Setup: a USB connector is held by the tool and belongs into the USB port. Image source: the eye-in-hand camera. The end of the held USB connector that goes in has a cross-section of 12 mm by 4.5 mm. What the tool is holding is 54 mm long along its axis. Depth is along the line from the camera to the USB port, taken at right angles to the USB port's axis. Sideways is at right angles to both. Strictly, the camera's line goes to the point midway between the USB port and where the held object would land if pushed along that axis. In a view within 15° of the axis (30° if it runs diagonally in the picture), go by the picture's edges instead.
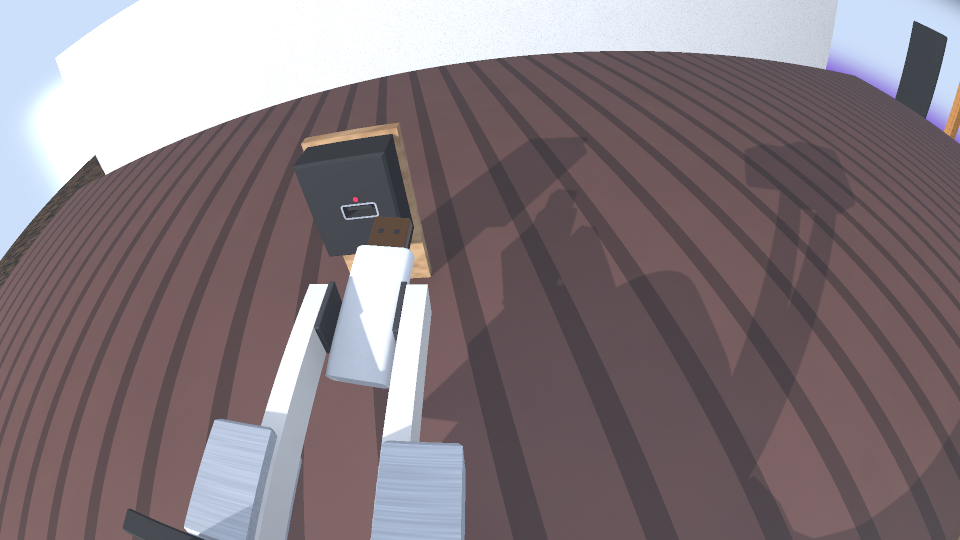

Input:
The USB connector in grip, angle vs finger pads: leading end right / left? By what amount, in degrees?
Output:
right, 6°
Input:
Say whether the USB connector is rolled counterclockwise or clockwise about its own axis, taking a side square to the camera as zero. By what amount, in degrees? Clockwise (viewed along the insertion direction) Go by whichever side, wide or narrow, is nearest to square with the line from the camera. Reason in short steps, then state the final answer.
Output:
Across its leading end, its midline runs from [377, 219] to [411, 221]
Square to the camera, that would run from [376, 216] to [411, 225]
So it's rolled about 20° counterclockwise
Answer: counterclockwise, 20°
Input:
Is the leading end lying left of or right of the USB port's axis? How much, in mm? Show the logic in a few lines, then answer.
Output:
Leading end at [394, 220], USB port at [359, 211]
Gap along the axis ≈ 12.8 mm
Pushed straight in, it lands at [400, 199]
Its miss has a component of 34.3 px right
Scale that way ≈ 2.73 px/mm
Offset = 34.3 / 2.73 = 12.6 mm
Answer: right, 12.6 mm
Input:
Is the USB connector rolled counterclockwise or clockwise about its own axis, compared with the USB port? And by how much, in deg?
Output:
clockwise, 5°
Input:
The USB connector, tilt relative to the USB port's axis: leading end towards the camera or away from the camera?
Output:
towards
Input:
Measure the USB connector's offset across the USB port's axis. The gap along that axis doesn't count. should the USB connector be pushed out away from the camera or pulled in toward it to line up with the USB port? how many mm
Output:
pushed out away from the camera, 10.9 mm
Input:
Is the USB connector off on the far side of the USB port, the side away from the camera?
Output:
No
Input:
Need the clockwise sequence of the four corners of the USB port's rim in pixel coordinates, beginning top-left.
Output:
[342, 207], [374, 203], [377, 215], [346, 218]
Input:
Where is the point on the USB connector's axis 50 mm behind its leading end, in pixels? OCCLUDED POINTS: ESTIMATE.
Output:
[359, 369]
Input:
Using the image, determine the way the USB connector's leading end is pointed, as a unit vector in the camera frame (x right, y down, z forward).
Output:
[0.10, -0.87, 0.48]
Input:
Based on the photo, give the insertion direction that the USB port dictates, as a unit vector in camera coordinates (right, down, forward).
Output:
[0.00, -0.69, 0.72]
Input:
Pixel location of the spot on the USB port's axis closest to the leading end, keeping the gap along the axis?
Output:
[351, 232]
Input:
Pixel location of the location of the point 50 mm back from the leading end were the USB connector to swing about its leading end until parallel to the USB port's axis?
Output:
[362, 346]
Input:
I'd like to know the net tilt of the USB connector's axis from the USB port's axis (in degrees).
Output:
18°
